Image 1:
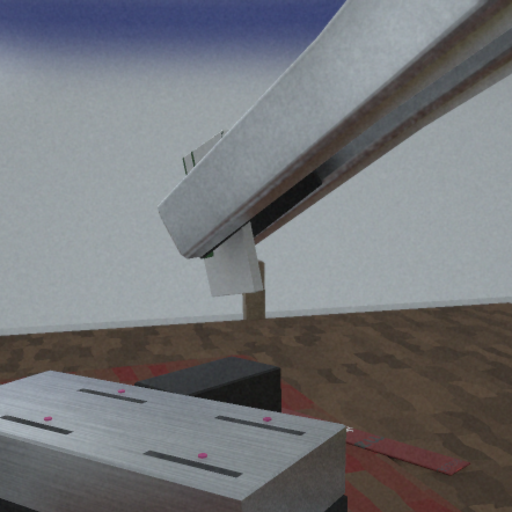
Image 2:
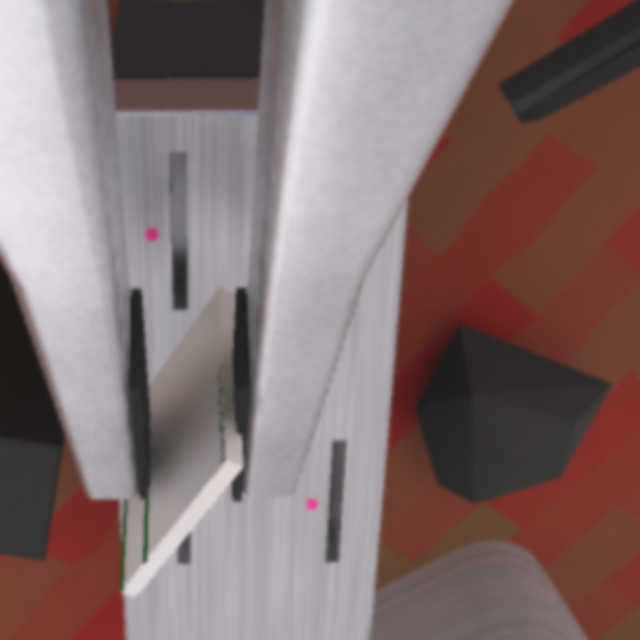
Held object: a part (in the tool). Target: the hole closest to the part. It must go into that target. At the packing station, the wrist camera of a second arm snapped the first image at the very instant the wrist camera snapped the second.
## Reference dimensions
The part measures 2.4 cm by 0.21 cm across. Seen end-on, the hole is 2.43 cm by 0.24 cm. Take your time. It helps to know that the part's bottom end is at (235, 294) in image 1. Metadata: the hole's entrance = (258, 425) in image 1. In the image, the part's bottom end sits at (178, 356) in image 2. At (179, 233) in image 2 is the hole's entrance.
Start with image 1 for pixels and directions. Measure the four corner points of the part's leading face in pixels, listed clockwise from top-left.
(211, 297), (219, 295), (263, 290), (254, 292)
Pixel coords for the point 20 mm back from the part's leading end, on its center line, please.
(217, 202)
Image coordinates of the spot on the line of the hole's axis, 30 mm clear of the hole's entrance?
(254, 297)
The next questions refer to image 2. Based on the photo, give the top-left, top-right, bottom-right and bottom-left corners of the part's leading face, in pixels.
(219, 285), (233, 292), (141, 420), (127, 414)
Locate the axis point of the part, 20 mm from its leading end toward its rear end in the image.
(178, 460)
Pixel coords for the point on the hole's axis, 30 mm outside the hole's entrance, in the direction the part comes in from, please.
(179, 318)
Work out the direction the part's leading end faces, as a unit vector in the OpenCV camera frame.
[-0.01, -0.70, 0.71]
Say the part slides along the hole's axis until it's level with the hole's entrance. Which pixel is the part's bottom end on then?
(178, 266)
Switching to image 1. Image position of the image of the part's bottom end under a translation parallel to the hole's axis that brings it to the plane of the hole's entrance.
(240, 421)
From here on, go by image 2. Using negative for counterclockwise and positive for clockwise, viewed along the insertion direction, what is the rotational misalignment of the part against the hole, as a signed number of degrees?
+30°
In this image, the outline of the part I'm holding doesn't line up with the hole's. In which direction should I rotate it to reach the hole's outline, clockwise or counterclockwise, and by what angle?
Counterclockwise, 30°.
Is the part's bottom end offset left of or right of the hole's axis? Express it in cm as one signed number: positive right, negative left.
0.00
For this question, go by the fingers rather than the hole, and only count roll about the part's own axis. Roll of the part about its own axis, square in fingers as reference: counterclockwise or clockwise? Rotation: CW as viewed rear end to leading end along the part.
clockwise
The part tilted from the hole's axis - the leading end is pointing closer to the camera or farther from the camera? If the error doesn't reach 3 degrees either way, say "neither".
closer
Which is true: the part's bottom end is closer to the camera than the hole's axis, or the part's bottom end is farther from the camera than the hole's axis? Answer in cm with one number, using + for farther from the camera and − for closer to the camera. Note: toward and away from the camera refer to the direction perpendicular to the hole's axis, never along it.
0.51
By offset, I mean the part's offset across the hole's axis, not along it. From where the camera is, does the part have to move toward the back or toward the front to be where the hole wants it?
front
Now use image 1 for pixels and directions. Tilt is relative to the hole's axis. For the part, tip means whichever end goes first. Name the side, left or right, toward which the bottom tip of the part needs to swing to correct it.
left
